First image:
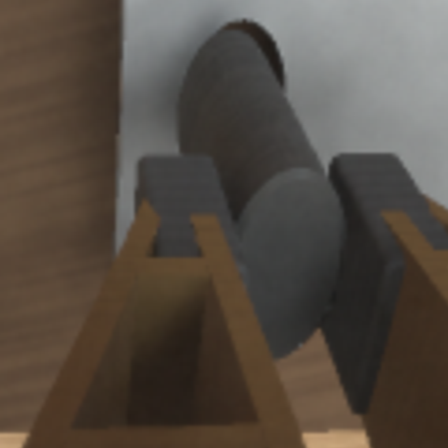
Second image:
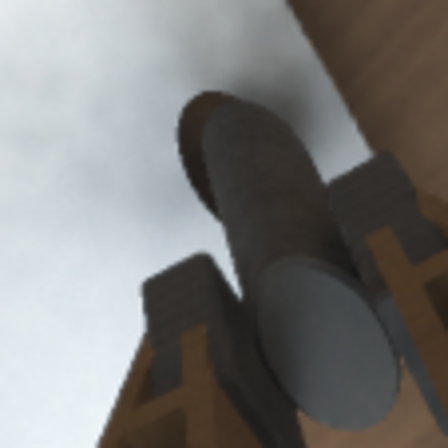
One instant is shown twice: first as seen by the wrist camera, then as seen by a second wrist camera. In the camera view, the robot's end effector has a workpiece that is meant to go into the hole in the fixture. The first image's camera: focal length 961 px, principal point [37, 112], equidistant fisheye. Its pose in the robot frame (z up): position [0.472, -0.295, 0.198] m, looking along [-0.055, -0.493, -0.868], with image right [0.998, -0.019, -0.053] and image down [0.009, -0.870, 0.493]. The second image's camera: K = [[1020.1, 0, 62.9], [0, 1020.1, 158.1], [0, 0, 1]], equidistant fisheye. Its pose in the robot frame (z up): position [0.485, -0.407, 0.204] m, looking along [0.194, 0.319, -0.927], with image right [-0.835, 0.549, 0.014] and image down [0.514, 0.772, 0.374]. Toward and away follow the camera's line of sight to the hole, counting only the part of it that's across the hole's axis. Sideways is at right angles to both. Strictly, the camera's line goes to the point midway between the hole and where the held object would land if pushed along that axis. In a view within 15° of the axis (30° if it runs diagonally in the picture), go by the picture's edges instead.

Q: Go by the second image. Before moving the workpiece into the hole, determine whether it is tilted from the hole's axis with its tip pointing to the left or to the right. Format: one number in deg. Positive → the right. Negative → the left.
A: 3
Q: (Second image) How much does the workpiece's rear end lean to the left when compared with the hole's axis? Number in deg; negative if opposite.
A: 3
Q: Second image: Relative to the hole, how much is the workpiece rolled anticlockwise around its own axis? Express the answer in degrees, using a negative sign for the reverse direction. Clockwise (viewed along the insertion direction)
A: -1
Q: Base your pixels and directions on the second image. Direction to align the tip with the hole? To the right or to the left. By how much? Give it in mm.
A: 2.2 mm left
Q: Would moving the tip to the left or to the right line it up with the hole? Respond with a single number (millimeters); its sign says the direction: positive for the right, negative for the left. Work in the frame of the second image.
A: -2.2
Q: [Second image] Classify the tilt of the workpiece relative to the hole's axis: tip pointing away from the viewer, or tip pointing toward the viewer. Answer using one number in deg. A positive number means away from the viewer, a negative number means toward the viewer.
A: -4
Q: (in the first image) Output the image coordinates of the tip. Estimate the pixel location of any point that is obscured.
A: [223, 111]
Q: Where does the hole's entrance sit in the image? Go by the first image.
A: [236, 102]
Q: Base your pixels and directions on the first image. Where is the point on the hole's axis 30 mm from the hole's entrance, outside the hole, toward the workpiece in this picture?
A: [272, 243]
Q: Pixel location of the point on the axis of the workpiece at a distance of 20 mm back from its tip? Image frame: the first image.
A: [254, 193]
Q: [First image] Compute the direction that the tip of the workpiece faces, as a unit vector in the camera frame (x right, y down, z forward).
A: [0.00, -0.44, 0.90]
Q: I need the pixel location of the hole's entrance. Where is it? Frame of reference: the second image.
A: [242, 171]
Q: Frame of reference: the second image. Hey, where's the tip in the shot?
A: [264, 176]
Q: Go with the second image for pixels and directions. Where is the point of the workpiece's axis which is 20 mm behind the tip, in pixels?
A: [298, 265]
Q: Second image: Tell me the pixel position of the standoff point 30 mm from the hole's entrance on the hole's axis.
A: [295, 291]
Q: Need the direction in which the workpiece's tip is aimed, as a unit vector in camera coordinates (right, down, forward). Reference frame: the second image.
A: [0.00, -0.44, 0.90]
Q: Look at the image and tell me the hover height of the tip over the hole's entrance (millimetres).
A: 3.3
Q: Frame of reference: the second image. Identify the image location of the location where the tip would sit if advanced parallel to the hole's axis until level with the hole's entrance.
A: [259, 165]
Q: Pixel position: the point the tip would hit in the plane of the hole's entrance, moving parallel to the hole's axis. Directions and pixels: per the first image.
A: [220, 98]
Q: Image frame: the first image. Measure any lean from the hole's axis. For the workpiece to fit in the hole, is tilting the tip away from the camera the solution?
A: No
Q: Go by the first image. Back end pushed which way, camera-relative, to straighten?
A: Away from the camera.
